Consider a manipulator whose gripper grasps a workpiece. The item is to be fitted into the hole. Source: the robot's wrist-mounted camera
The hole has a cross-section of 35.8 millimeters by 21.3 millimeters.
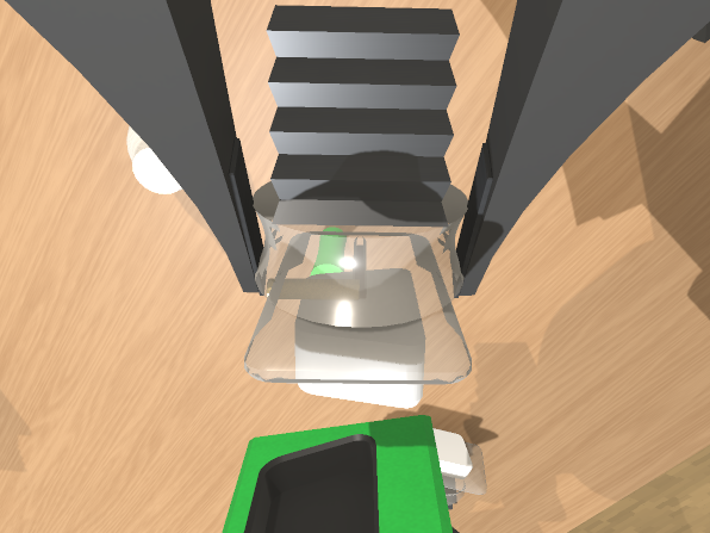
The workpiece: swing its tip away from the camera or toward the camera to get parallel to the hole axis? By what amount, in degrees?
Toward, 2 degrees
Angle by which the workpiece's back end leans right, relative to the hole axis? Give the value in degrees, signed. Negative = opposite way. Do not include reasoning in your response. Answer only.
9
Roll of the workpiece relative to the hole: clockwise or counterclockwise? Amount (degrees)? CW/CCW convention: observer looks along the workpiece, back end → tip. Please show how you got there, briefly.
Across its tip, its midline runs from (304, 356) to (412, 358)
Matched to the hole, that would run from (304, 356) to (412, 358)
So it's rolled about 0°
Answer: 0 degrees
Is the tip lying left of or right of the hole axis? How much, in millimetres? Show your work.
Tip at (358, 357), hole at (313, 500)
Gap along the axis ≈ 24.5 mm
Pushed straight in, it lands at (378, 477)
Its miss has a component of 68.1 px right
Scale that way ≈ 5.58 px/mm
Offset = 68.1 / 5.58 = 12.2 mm
Answer: Right, 12.2 mm
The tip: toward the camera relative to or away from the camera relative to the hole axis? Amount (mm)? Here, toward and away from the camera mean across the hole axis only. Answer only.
Away, 2.3 mm
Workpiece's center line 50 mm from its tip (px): (362, 52)
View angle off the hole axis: 53 degrees
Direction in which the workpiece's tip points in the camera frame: [-0.02, 0.96, 0.29]
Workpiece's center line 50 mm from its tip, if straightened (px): (308, 56)
